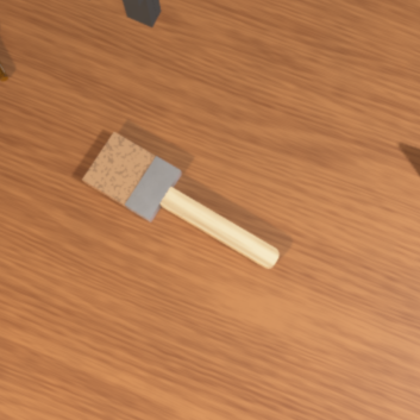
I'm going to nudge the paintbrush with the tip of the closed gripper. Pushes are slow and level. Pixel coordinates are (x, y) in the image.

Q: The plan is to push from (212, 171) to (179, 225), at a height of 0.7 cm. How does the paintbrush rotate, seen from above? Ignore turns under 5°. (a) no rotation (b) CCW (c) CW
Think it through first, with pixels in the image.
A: In the image, it goes mostly down.
The center of mass is at (165, 196).
The push's line passes right of the center of mass.
Pushing down, right of the center of mass, turns it clockwise.
Answer: c
